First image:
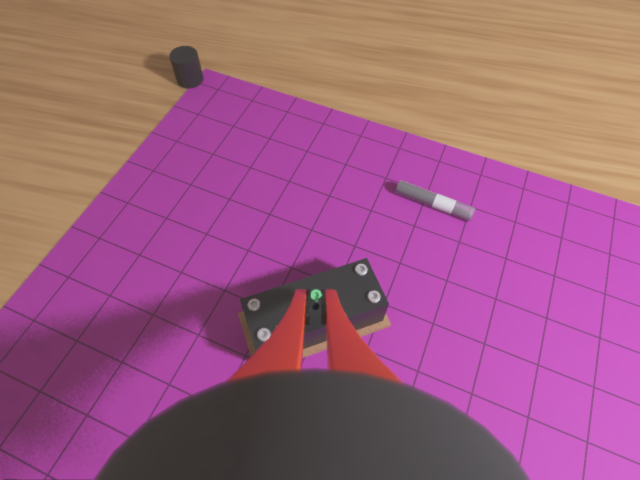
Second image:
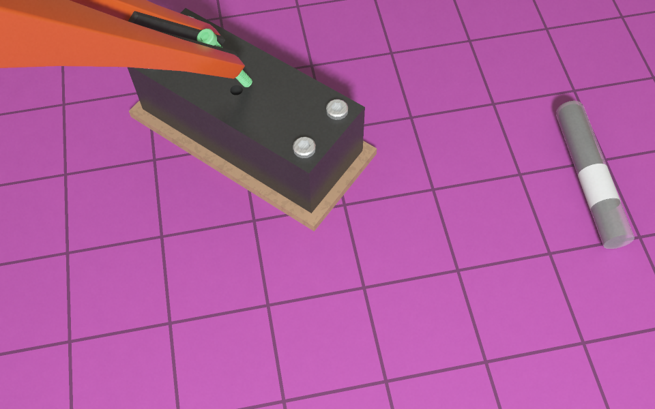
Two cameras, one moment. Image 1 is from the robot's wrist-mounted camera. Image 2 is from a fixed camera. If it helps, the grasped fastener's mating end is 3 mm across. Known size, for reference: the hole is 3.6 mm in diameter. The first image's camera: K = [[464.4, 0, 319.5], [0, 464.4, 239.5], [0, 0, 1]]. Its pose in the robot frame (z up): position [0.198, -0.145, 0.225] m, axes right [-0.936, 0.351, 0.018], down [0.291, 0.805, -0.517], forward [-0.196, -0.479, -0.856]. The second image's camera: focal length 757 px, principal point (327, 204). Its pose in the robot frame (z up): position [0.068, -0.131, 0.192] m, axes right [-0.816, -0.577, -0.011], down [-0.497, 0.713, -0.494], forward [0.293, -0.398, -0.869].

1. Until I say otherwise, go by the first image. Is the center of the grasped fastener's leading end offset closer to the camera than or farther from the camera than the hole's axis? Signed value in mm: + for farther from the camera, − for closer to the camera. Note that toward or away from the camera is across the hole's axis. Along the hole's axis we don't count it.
3.7

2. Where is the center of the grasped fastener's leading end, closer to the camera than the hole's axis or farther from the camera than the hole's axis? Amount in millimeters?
3.7 mm farther

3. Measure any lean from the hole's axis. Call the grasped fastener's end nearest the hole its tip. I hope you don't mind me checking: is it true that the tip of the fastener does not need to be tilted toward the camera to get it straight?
No
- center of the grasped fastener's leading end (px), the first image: (315, 298)
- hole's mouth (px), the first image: (315, 306)
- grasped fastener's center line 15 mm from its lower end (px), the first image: (315, 296)
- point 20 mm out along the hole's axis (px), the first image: (316, 287)
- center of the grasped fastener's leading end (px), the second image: (247, 82)
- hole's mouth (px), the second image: (236, 90)
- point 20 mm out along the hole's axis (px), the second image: (227, 41)
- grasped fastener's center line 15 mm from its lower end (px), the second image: (224, 57)
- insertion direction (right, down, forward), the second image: [0.01, 0.49, 0.87]
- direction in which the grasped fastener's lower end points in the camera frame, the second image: [0.31, 0.29, 0.91]
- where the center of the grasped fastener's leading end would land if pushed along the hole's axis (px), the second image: (247, 84)
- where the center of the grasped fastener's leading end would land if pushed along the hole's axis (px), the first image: (315, 299)
